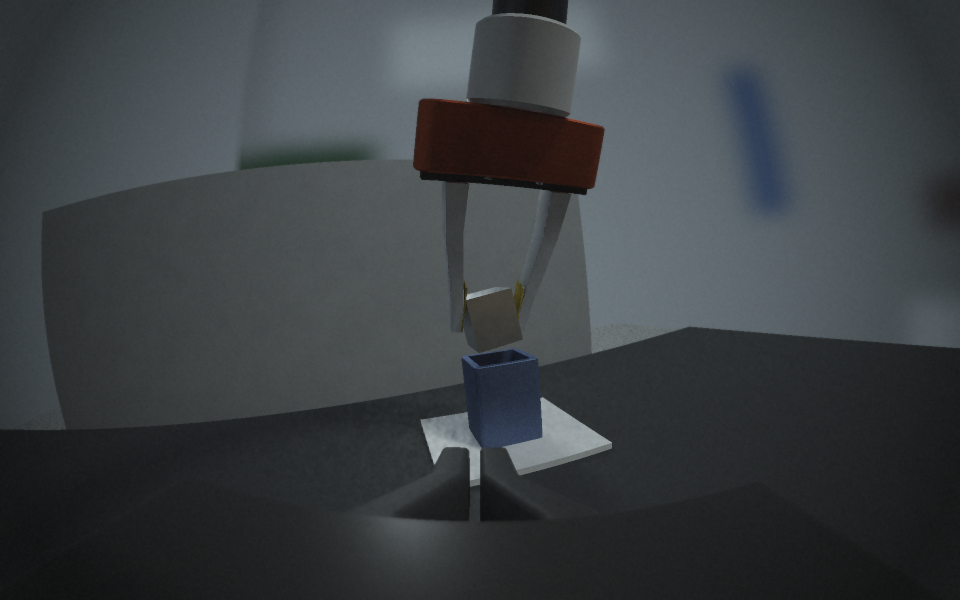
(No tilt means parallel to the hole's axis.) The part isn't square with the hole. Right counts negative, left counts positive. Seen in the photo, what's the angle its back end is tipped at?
8°

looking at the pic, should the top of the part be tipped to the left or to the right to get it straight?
right

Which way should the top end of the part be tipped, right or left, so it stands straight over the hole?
It should be tipped right.

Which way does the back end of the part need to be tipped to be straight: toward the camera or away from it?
The back end needs to be tipped away from the camera.

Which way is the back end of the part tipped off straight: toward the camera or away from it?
The back end is tipped toward the camera.

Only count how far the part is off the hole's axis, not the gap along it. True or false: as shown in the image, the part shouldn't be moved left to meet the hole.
True

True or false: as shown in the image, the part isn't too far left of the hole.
False

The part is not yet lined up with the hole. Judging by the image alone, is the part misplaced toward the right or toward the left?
Toward the left
